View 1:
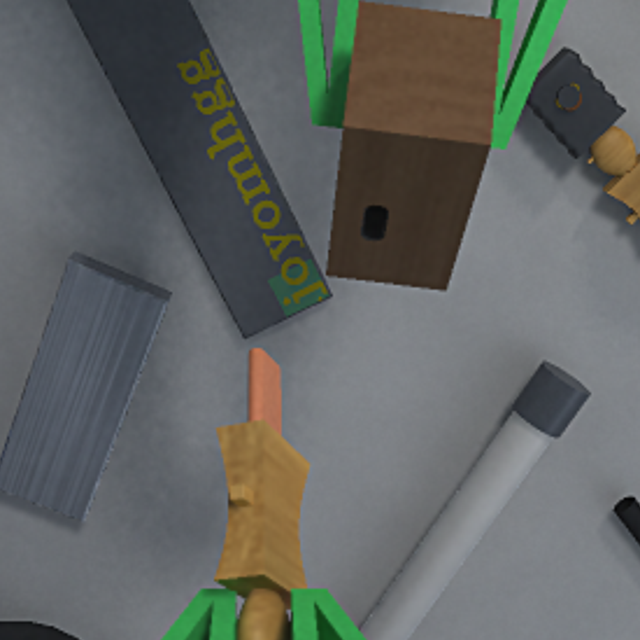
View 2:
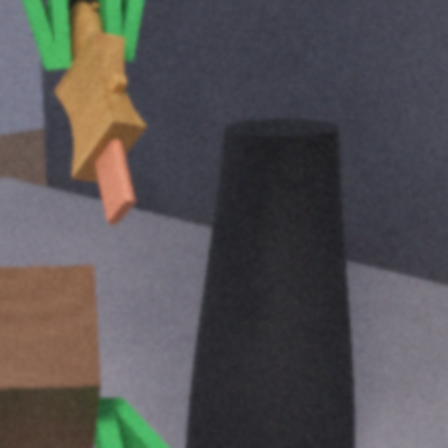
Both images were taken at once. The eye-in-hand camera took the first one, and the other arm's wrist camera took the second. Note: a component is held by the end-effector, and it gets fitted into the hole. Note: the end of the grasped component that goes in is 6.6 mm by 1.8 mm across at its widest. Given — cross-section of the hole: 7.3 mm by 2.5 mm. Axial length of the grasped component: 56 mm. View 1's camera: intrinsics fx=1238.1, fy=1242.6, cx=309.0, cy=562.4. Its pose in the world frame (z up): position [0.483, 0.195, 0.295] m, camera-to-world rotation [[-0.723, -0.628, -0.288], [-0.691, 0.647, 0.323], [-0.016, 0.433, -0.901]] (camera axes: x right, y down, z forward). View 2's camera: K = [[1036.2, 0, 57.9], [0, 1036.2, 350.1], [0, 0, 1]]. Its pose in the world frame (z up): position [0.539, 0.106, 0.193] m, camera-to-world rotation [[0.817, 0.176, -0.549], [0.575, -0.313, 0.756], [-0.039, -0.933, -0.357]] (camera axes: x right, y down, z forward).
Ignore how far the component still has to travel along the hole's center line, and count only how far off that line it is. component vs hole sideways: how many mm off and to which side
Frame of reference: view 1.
10.7 mm, left
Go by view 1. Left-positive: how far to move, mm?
-10.7 mm
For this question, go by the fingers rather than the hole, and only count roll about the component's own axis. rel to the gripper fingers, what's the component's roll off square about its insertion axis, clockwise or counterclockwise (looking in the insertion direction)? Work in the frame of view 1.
counterclockwise
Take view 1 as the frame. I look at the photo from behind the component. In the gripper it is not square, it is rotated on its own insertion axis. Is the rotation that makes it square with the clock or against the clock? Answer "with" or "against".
with
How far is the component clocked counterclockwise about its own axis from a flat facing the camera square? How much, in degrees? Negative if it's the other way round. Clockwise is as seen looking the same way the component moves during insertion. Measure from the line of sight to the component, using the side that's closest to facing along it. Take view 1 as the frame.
23.1
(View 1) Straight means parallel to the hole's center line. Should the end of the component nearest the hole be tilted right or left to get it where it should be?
right
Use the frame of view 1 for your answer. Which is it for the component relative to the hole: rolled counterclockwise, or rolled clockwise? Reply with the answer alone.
counterclockwise
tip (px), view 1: [264, 360]
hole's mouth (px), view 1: [374, 223]
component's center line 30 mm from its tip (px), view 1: [264, 615]
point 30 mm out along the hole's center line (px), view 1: [348, 458]
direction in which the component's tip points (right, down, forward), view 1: [-0.01, -0.96, 0.29]
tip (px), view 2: [121, 212]
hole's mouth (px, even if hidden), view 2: [51, 333]
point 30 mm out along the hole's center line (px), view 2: [44, 154]
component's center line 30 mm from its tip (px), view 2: [86, 53]
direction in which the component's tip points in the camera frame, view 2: [0.16, 0.89, -0.44]
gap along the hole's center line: 19.3 mm
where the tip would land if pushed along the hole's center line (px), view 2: [130, 331]
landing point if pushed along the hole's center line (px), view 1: [285, 211]
